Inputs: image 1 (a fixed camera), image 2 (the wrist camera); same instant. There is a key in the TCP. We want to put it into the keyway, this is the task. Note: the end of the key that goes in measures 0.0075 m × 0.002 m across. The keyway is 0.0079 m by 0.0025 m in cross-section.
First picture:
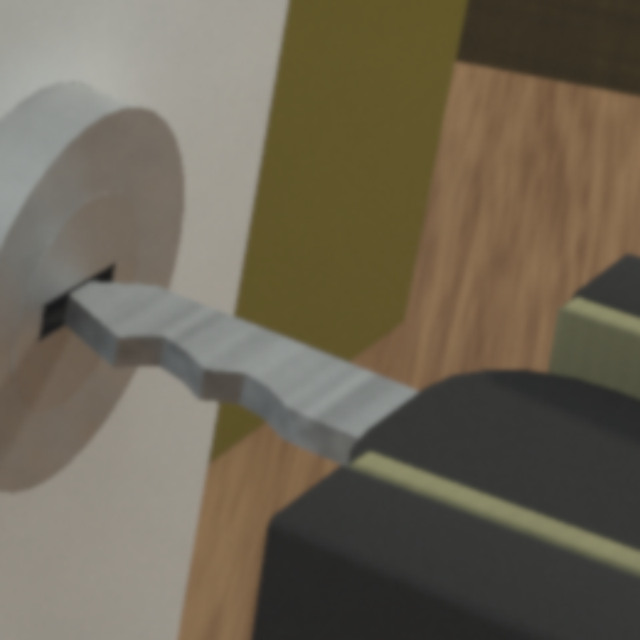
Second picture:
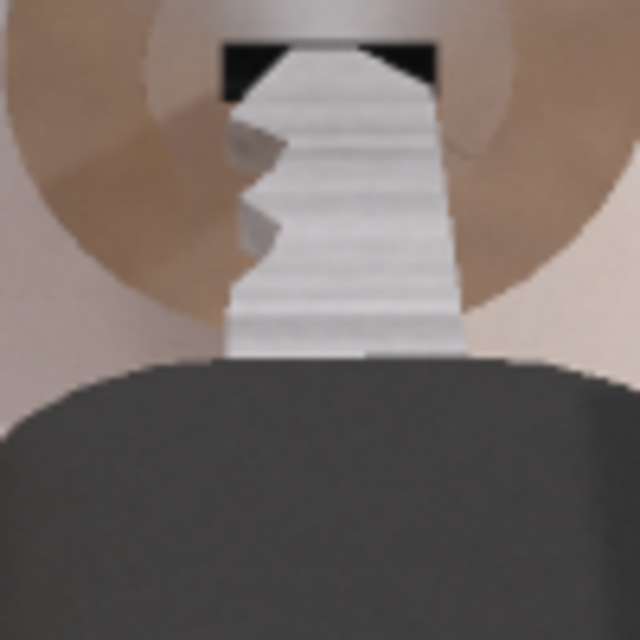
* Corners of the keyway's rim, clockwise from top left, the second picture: (220, 41), (439, 39), (437, 99), (220, 101)
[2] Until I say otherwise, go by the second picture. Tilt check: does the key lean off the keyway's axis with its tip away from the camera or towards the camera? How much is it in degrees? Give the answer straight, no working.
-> 0 degrees
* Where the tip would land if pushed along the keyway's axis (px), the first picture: (74, 302)
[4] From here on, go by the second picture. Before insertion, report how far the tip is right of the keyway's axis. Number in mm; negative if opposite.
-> 0
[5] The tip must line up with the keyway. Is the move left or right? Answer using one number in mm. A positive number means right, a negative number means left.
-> 0
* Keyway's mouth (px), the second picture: (329, 70)
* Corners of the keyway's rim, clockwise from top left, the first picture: (42, 304), (115, 261), (109, 298), (37, 342)
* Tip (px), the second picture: (322, 72)
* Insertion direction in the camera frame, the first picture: [-0.82, -0.33, 0.47]
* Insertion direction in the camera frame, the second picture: [0.00, -0.55, 0.83]
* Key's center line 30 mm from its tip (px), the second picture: (363, 581)
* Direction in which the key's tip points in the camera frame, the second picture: [0.00, -0.55, 0.84]
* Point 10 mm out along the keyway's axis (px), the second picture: (342, 214)
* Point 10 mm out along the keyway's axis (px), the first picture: (225, 361)
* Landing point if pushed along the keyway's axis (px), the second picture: (322, 69)
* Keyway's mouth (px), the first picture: (76, 301)
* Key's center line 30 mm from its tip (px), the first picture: (542, 493)
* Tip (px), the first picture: (77, 303)
